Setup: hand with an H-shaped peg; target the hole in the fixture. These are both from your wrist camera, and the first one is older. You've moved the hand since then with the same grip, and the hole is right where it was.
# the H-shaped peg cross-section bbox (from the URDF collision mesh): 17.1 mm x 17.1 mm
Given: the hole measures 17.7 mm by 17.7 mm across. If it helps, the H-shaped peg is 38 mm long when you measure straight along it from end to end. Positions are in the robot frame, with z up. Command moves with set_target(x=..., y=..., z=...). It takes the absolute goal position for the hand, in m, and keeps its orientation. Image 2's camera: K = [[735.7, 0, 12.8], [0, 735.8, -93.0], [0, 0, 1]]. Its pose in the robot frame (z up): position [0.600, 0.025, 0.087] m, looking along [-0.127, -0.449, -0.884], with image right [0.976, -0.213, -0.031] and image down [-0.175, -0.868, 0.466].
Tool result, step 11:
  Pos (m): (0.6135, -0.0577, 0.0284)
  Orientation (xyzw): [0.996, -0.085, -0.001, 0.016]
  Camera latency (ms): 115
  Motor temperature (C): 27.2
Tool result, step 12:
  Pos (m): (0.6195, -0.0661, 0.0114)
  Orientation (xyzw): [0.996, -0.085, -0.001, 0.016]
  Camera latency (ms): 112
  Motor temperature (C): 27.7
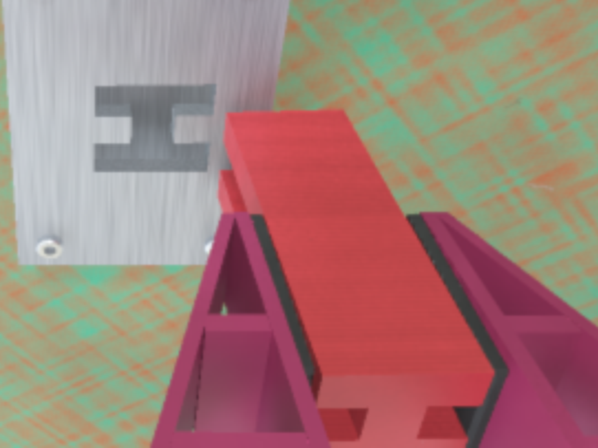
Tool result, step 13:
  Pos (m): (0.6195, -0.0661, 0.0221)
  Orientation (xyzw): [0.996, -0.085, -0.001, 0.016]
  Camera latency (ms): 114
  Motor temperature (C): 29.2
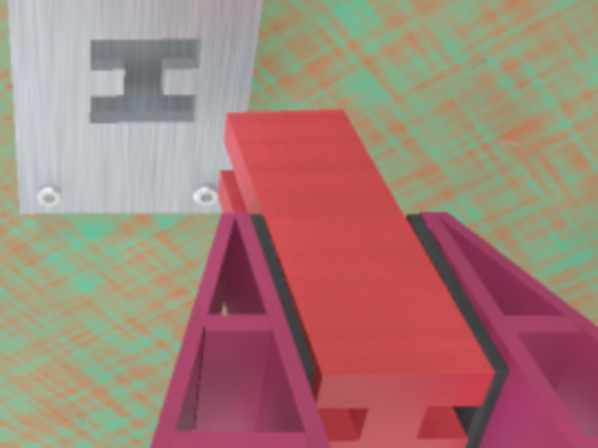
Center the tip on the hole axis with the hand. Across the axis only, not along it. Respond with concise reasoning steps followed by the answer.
Now at (0.6195, -0.0661, 0.0221)
Move by (-0.0180, 0.0078, 0.0000)
x: 0.6195 - 0.0180 = 0.6015
y: -0.0661 + 0.0078 = -0.0583
z: 0.0221 + 0.0000 = 0.0221
Answer: set_target(x=0.6015, y=-0.0583, z=0.0221)

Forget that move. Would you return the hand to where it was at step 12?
set_target(x=0.6195, y=-0.0661, z=0.0114)
